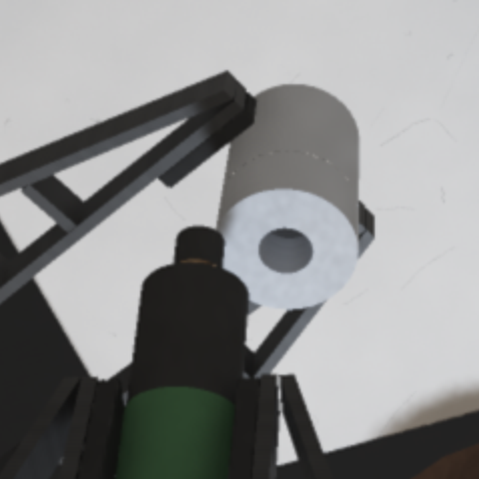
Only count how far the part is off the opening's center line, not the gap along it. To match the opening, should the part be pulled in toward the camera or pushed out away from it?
Pushed out

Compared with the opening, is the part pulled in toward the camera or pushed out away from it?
Pulled in

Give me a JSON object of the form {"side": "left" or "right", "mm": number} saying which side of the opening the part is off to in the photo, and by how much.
{"side": "left", "mm": 9}

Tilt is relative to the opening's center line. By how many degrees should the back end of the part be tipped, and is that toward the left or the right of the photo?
3°, toward the left.

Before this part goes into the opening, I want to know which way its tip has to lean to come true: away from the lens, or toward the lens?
Away from the lens
